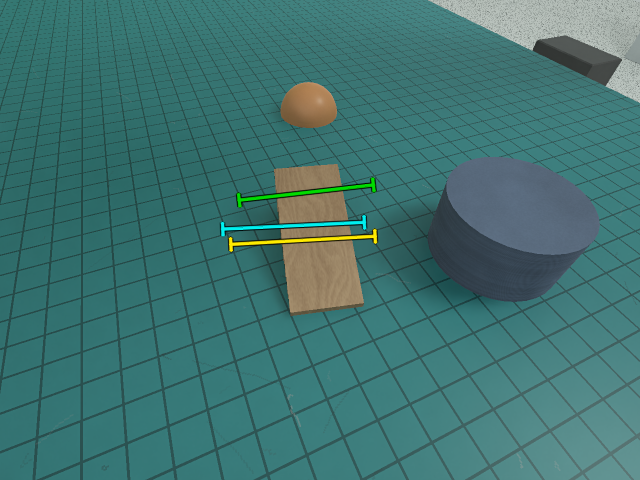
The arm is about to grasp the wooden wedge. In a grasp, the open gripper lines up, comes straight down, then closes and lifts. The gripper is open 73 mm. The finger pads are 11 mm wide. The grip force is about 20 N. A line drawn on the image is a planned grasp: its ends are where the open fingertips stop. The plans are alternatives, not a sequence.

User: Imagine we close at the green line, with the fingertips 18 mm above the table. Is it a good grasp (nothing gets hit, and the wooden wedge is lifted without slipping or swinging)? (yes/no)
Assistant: yes

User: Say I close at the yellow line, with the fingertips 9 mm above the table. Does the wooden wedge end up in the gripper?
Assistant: Yes
